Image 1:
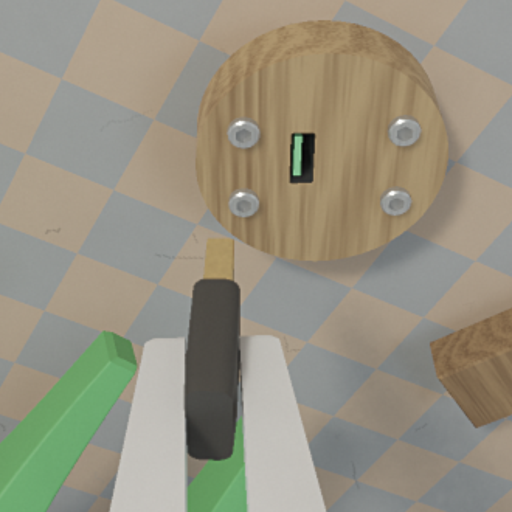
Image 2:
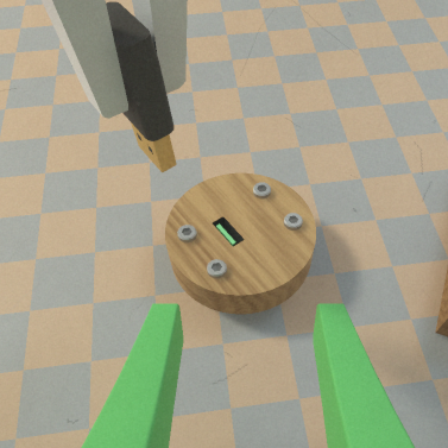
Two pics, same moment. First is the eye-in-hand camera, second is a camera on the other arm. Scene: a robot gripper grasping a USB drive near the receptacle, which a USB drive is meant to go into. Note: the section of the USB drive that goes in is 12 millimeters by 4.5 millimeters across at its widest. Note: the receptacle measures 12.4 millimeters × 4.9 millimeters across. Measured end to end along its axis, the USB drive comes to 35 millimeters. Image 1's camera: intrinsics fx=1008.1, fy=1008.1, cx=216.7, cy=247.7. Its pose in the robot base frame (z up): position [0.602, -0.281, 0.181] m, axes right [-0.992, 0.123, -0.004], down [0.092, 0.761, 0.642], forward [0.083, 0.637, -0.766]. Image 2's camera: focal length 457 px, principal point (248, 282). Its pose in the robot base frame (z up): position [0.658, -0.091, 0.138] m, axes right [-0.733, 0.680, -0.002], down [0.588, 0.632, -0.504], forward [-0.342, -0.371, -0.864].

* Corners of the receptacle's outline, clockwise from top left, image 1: (290, 133), (315, 132), (312, 183), (289, 183)
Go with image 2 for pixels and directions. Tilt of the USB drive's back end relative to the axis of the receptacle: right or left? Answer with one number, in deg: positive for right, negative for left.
-2
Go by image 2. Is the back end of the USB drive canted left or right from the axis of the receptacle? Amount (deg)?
2° left
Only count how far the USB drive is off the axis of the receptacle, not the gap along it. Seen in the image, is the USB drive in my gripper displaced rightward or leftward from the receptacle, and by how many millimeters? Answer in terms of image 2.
Leftward, 17.1 mm
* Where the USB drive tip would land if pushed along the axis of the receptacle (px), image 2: (178, 243)
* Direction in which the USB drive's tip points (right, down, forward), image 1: [0.05, -0.64, 0.76]
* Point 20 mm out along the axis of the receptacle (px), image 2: (225, 191)
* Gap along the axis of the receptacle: 0.0393 m
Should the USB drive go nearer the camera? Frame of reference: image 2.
No
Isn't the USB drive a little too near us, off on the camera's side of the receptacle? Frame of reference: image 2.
Yes
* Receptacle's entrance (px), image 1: (302, 158)
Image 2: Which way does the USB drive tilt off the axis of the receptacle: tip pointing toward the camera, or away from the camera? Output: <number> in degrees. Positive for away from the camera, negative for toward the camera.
+1
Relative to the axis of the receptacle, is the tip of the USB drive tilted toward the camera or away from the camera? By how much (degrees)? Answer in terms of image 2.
1° away
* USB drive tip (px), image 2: (157, 155)
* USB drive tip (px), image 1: (221, 264)
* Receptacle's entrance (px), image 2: (228, 231)
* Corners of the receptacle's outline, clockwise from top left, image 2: (211, 223), (223, 216), (244, 239), (232, 246)
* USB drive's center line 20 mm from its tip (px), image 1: (214, 350)
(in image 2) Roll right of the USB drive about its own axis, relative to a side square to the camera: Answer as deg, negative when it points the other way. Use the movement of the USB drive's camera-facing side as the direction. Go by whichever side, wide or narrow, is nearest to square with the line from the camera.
+19
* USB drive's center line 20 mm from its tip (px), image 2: (138, 90)
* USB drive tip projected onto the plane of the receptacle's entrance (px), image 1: (221, 135)
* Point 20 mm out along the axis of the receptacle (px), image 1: (308, 220)
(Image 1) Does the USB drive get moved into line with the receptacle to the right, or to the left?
right
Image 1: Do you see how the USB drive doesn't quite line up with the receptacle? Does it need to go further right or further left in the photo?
It needs to go further right.
